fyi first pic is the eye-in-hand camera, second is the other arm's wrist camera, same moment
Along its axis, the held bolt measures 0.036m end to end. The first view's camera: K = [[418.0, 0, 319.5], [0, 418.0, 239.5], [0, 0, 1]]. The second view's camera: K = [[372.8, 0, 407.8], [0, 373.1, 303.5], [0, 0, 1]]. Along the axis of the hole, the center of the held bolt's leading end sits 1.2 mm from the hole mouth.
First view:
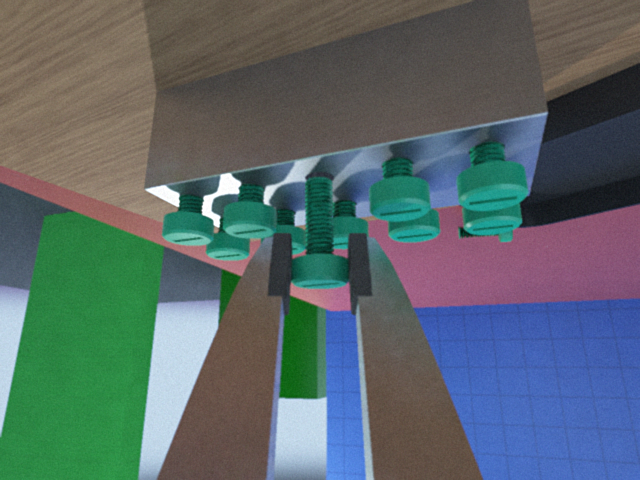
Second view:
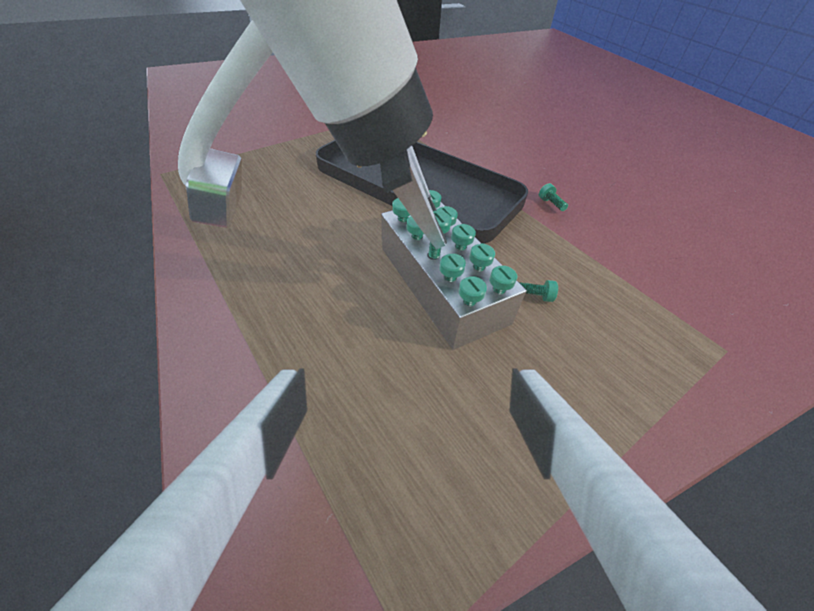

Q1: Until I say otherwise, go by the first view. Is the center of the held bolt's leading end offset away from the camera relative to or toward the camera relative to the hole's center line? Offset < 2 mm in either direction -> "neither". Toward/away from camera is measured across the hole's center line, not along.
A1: neither
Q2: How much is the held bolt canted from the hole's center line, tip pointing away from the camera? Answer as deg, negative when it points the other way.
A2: 0
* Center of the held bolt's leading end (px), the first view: [318, 182]
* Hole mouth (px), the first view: [319, 178]
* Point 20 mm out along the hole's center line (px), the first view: [319, 232]
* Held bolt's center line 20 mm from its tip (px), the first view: [319, 237]
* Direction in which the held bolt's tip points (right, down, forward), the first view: [-0.01, -0.96, 0.28]
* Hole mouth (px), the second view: [433, 255]
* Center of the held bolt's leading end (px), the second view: [434, 254]
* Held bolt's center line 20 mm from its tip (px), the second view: [436, 234]
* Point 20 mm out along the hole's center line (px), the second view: [435, 236]
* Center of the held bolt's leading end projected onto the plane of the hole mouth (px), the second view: [434, 255]
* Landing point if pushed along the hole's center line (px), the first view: [318, 179]
